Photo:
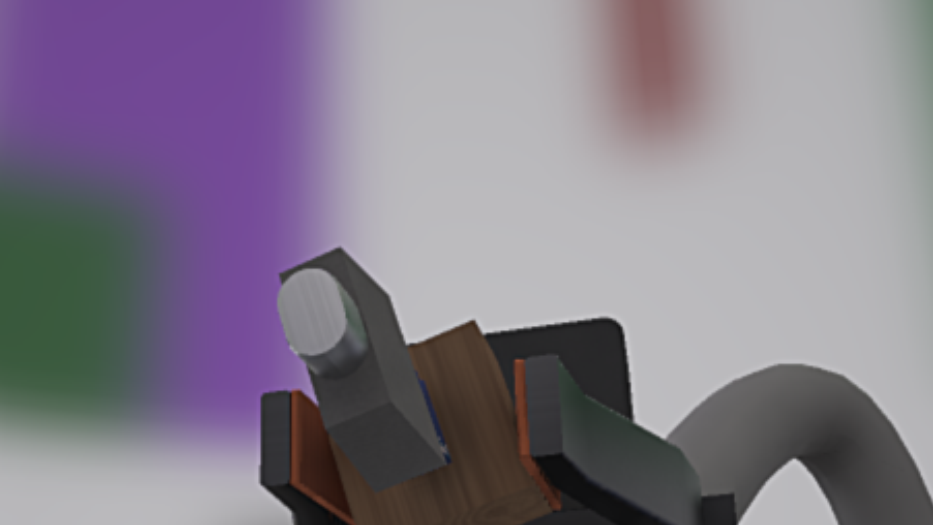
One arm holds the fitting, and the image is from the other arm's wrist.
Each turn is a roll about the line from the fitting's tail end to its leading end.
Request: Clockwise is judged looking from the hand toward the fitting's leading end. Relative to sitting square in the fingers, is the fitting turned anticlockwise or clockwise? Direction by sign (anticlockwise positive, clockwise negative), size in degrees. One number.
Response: -16
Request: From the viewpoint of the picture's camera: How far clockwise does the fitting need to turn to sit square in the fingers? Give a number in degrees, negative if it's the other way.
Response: 16
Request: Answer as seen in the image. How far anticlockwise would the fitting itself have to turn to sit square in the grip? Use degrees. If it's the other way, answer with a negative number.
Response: -16
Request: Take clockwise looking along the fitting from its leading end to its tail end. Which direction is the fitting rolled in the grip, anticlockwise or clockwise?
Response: Anticlockwise
